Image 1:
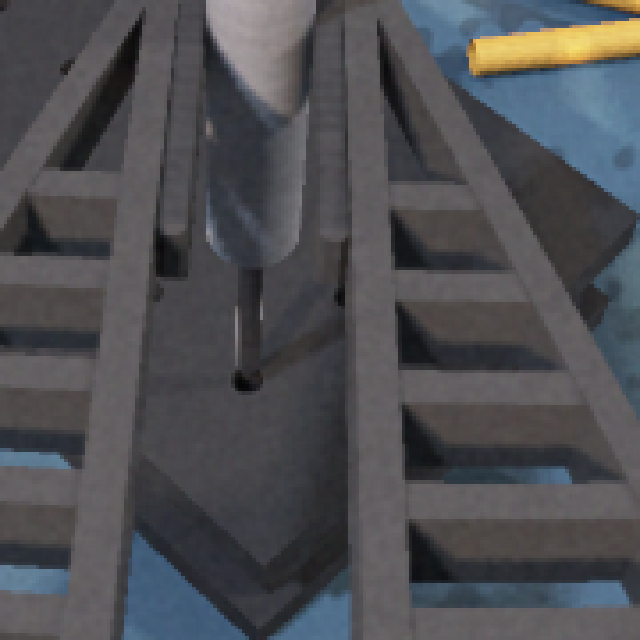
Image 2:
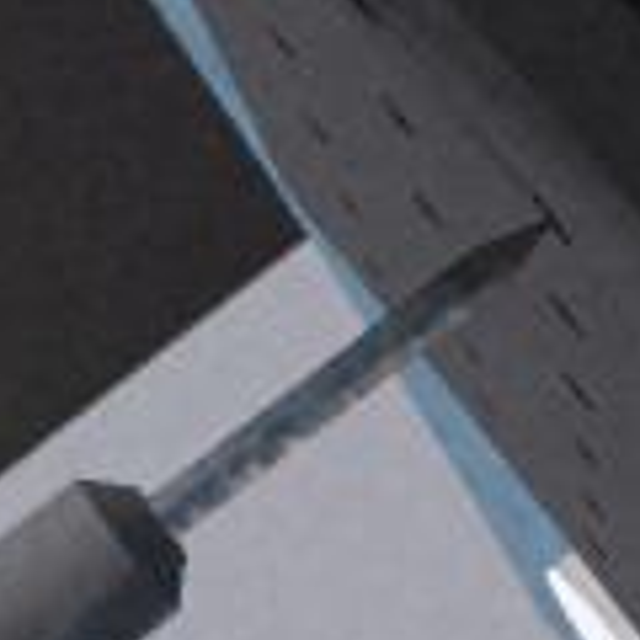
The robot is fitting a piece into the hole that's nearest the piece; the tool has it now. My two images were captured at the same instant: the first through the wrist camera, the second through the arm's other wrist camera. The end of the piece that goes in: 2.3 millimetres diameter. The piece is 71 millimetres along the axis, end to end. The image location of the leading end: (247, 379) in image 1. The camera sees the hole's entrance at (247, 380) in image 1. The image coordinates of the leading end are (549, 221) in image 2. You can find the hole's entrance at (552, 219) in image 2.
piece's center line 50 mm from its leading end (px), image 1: (260, 21)
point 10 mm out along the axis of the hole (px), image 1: (249, 325)
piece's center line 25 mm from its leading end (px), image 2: (124, 548)
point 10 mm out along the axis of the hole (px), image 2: (383, 349)
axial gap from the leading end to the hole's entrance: 0.2 mm
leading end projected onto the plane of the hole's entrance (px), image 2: (552, 219)
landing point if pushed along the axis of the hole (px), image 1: (247, 380)
